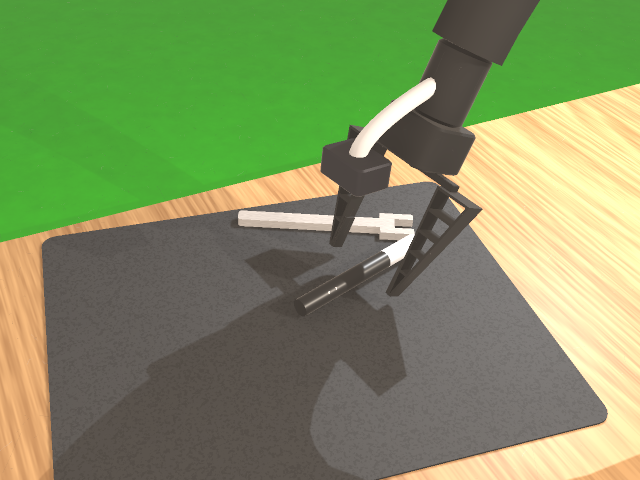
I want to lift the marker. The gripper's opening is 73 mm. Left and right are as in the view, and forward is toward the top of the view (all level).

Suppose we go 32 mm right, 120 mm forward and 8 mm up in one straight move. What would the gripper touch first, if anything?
The marker
